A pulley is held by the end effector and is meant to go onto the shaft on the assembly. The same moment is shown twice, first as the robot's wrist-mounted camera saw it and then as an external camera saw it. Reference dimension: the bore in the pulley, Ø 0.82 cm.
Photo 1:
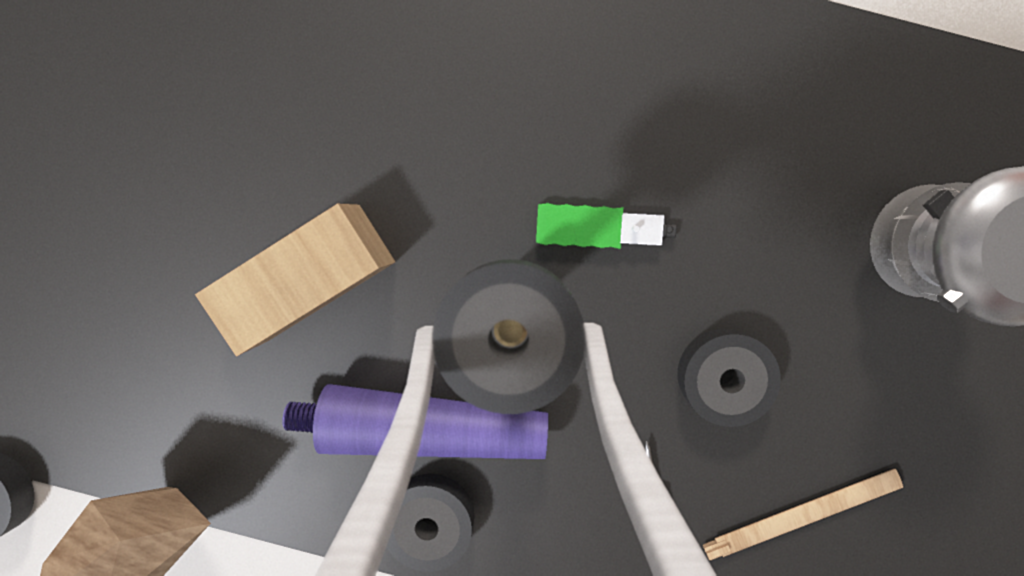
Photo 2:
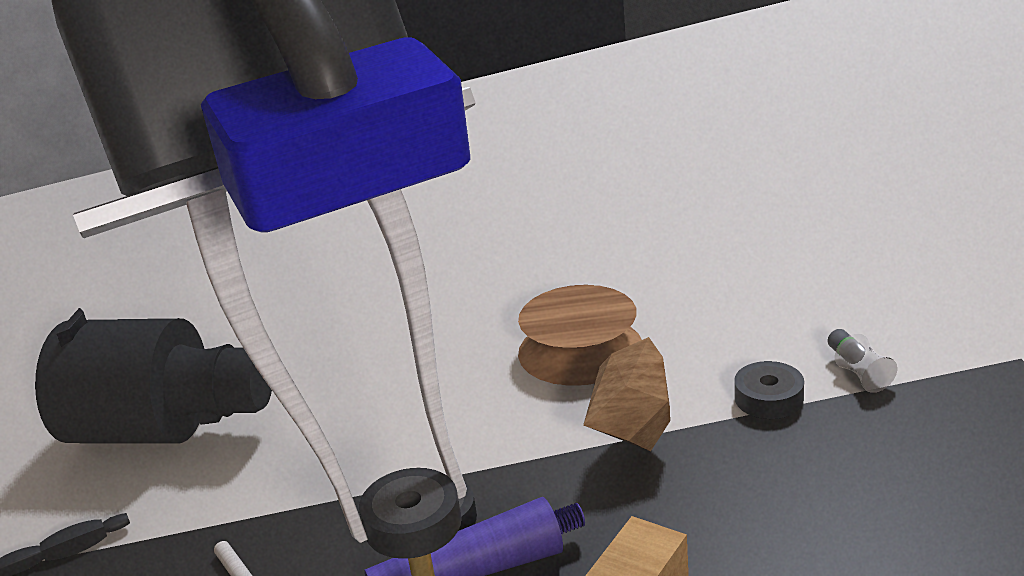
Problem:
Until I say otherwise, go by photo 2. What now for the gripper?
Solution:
It's lined up and straight, so guide it straight on.
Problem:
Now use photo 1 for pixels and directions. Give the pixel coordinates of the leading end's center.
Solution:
(510, 329)
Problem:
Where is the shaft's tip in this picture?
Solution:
(510, 330)
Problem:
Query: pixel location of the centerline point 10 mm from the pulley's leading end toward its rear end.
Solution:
(508, 339)
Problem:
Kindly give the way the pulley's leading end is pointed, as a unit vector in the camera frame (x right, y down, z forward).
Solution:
[0.03, -0.12, 0.99]
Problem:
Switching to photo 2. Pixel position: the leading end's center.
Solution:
(413, 525)
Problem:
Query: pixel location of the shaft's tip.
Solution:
(413, 525)
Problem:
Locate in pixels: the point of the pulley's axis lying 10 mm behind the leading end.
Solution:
(408, 501)
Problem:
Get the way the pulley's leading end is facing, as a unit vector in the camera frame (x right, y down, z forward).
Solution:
[0.11, 0.86, 0.50]
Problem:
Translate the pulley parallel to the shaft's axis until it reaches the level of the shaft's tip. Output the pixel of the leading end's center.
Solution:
(413, 526)
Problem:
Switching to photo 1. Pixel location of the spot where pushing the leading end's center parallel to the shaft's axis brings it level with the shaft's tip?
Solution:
(510, 329)
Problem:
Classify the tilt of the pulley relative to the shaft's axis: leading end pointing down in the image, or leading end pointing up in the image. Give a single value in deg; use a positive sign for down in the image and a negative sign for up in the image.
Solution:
0
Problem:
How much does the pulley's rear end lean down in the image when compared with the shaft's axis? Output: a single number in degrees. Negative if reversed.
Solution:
0
